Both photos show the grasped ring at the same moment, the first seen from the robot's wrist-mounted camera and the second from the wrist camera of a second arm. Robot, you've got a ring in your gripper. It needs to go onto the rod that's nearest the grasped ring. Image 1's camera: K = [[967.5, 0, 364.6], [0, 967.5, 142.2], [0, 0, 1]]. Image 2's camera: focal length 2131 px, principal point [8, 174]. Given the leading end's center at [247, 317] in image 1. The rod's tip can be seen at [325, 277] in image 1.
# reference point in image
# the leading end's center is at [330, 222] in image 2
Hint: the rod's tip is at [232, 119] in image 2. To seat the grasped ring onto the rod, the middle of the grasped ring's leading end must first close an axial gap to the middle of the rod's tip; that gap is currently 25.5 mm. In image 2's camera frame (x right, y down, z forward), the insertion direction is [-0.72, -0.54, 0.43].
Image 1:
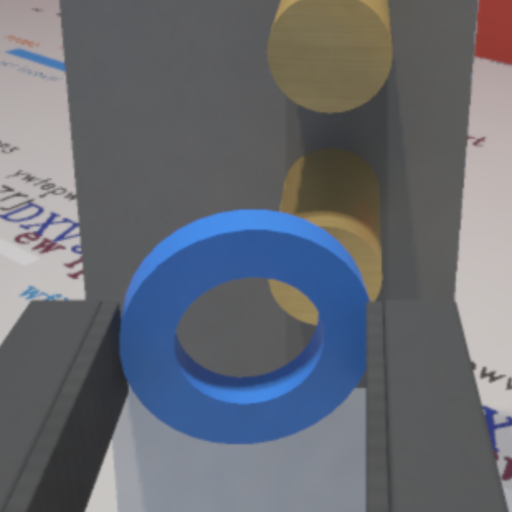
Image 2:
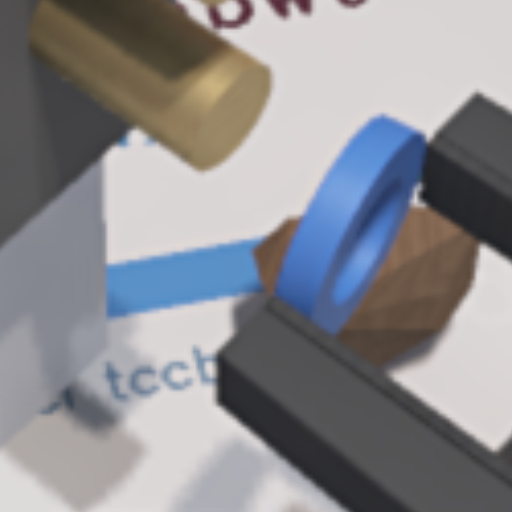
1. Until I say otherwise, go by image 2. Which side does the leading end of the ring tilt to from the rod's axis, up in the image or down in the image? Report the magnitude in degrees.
8° down

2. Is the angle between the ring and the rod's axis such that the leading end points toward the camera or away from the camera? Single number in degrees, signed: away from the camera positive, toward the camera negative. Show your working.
Leading end at [330, 222]
10 mm back along its center line: [395, 253]
If it were straight, that would be at [388, 261]
The difference has a component of 1.9 px away from the camera
At about 2.05 px/mm, that's 1.9 / 2.05 = 0.9 mm
Its back end leans asin(0.9 / 10) = 5° that way, so its leading end points toward the camera
=> -5

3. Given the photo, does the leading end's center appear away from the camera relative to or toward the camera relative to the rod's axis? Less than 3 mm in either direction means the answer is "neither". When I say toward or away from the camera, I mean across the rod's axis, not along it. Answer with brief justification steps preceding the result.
Image 2: leading end at [330, 222], rod at [232, 119]
Image 1: leading end at [247, 317], rod at [325, 277]
Let g be the gap along the axis, d the offset away from image 2's camera, and s the offset downward in image 2
s ≈ 4.3 mm
In image 2 it looks 19.3 mm out along the axis: 0.93 g + 0.37 d = 19.3
In image 1 it looks -10.2 mm across the axis (right is positive): 0.55 d - 0.83 s = -10.2
Solving: g = 25.5 mm, d = -12.1 mm
=> toward

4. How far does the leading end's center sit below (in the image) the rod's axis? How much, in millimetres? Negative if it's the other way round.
4.3
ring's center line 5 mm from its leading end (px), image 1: [249, 338]
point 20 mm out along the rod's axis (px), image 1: [319, 346]
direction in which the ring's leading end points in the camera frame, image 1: [-0.17, -0.39, 0.91]
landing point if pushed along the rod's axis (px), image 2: [190, 125]
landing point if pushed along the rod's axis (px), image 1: [265, 231]

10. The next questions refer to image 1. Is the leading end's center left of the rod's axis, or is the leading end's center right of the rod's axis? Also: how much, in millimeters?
10.7 mm left

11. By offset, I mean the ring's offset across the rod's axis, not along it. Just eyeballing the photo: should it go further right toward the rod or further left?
It should go further right.
